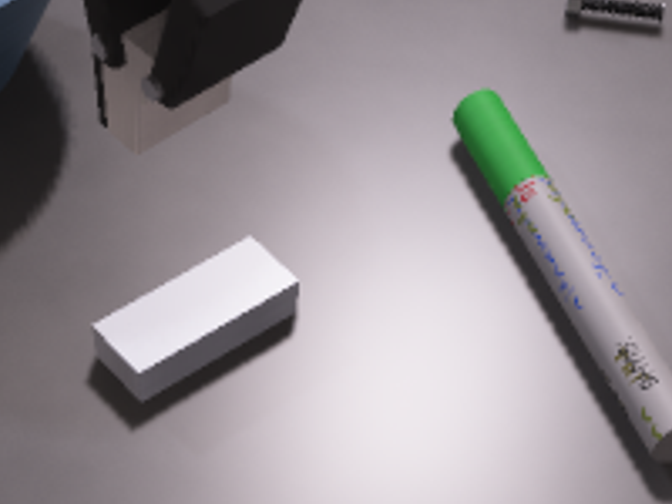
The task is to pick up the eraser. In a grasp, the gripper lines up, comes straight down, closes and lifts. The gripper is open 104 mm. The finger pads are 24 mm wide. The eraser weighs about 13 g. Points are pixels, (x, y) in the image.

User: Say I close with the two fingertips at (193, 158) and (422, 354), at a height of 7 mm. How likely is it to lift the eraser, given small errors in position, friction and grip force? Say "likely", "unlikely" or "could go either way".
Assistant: could go either way
